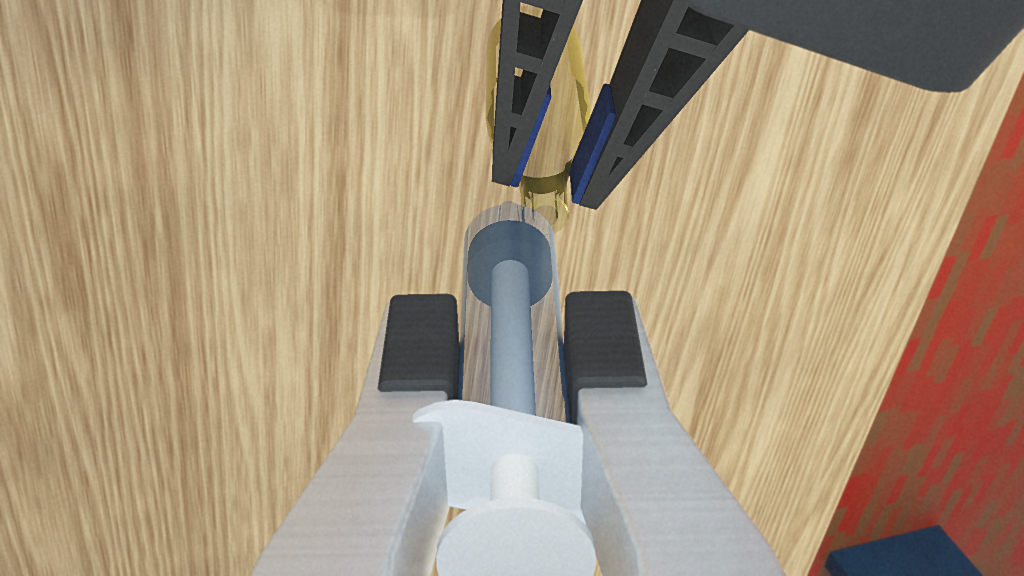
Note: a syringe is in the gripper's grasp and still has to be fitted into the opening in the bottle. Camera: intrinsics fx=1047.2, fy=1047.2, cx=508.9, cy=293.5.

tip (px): (508, 209)
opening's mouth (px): (545, 216)
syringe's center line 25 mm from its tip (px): (510, 288)
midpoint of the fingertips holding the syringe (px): (511, 344)
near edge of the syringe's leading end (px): (508, 200)
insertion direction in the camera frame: [-0.01, -0.58, 0.82]
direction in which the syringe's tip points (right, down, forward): [-0.01, -0.58, 0.82]
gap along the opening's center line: 26.7 mm
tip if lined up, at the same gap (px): (550, 288)
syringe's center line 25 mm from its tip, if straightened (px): (510, 288)
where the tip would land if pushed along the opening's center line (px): (507, 141)

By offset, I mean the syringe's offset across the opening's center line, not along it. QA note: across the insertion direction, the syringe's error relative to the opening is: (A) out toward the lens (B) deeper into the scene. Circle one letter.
A

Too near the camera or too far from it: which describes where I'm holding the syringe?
Too near the camera.

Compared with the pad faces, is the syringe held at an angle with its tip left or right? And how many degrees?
0°

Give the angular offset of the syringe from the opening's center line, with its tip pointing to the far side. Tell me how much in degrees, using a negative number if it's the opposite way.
0
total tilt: 0°
